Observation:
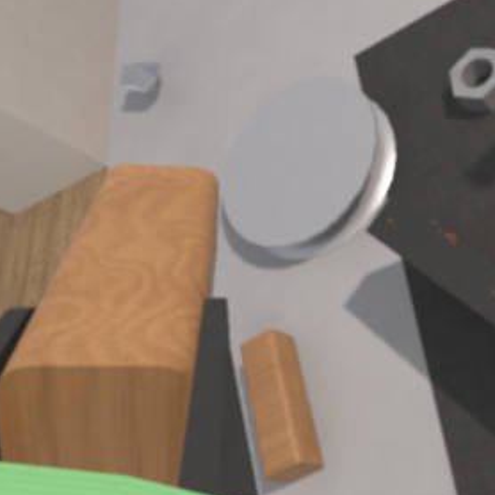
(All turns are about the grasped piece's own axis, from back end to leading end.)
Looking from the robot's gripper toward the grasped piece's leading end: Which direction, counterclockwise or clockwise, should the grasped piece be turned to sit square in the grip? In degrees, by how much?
Counterclockwise, 5°
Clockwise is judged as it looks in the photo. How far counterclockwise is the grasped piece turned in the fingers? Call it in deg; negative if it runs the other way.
-5
